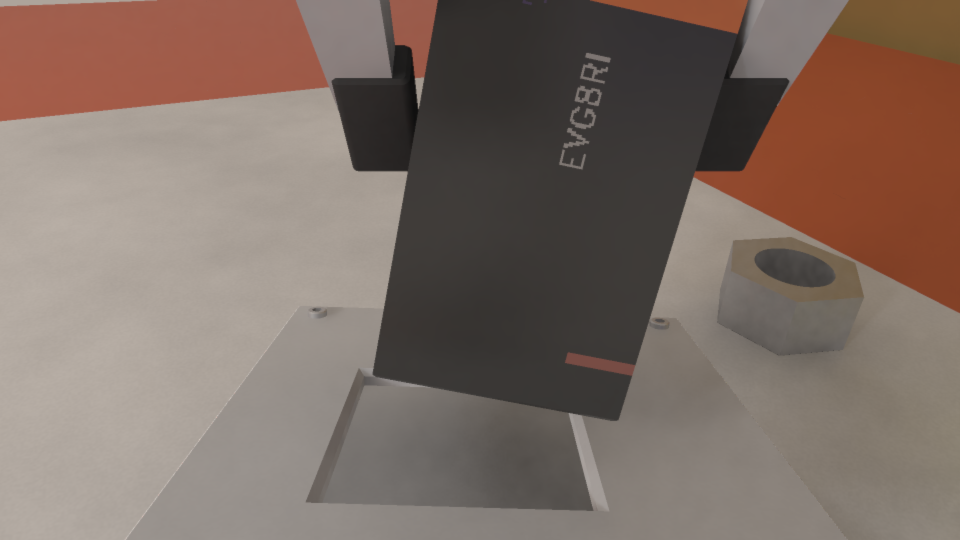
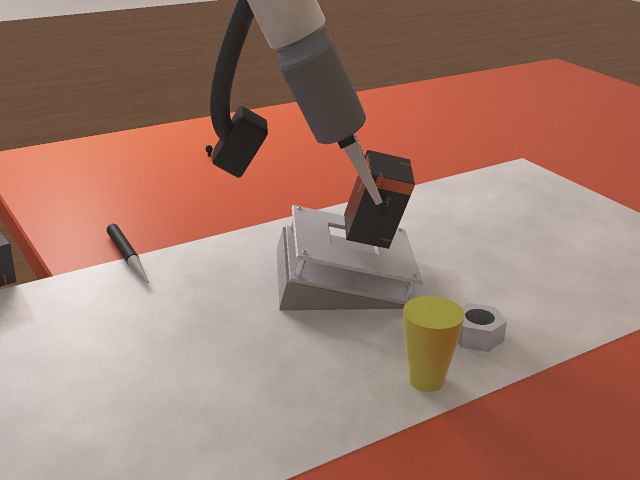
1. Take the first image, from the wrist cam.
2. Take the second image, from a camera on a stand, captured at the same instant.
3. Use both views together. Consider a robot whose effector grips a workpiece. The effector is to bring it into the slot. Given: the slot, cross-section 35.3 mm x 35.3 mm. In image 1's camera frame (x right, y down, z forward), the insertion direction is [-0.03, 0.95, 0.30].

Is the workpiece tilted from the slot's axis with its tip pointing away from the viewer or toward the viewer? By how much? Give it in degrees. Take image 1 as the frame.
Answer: 0 degrees
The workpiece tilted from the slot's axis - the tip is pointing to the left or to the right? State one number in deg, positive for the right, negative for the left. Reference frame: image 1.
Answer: -10
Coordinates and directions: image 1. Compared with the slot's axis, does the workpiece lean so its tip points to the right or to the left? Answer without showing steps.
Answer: left
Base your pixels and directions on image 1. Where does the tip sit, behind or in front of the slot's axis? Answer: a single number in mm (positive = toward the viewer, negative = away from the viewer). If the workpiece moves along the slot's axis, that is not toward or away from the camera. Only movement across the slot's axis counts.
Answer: -7.1
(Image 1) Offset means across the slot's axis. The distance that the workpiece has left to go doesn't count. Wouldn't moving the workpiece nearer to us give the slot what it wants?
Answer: Yes
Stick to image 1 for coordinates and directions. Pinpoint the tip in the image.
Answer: (493, 348)
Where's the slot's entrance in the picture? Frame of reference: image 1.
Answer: (461, 426)
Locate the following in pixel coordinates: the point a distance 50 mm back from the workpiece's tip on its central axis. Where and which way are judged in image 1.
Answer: (571, 14)
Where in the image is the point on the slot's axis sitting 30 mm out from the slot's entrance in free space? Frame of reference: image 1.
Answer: (467, 233)
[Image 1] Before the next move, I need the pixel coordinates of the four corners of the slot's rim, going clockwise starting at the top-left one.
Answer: (364, 370), (564, 376), (599, 505), (316, 497)
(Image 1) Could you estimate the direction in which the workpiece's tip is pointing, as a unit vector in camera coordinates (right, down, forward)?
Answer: [-0.20, 0.93, 0.30]
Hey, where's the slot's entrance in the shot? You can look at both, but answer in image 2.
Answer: (352, 238)
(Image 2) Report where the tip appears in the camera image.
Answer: (365, 231)
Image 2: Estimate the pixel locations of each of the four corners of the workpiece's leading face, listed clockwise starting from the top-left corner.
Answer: (344, 214), (384, 223), (387, 248), (346, 240)
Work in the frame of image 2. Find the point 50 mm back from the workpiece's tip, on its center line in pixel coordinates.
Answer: (386, 177)
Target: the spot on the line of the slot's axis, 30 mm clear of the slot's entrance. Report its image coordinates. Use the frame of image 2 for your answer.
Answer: (364, 203)
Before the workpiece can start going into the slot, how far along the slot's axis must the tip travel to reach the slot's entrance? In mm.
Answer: 9.7 mm
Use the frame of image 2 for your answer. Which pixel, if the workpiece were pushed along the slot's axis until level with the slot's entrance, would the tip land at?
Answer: (362, 242)
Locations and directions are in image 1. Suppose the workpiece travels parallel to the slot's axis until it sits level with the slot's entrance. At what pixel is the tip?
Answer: (491, 404)
